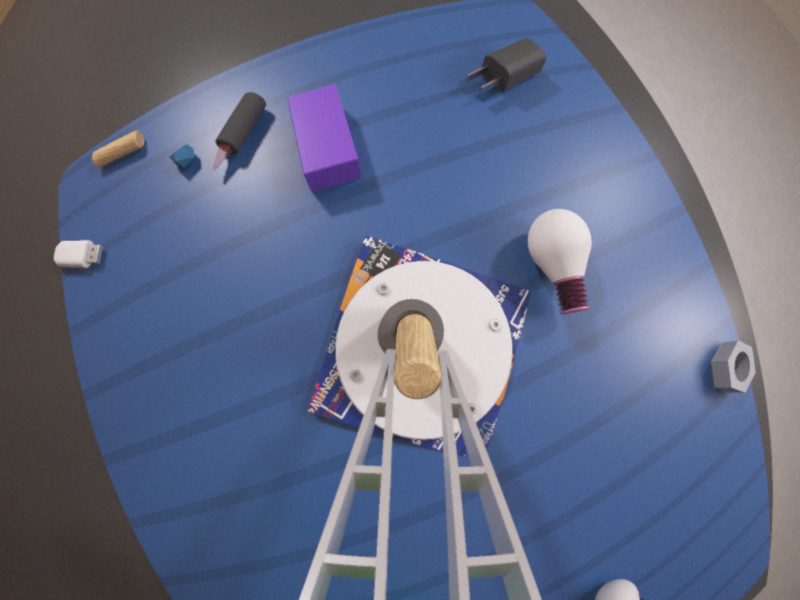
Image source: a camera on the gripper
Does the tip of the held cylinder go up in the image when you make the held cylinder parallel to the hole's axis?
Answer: no
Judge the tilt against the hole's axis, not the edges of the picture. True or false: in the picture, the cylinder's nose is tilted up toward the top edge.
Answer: True
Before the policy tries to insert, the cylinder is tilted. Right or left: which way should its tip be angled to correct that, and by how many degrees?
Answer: Left, 6 degrees
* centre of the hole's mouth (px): x=412, y=330
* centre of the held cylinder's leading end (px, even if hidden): x=414, y=330
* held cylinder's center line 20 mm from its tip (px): x=415, y=349
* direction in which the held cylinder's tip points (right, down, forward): [0.02, -0.25, 0.97]
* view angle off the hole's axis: 8 degrees
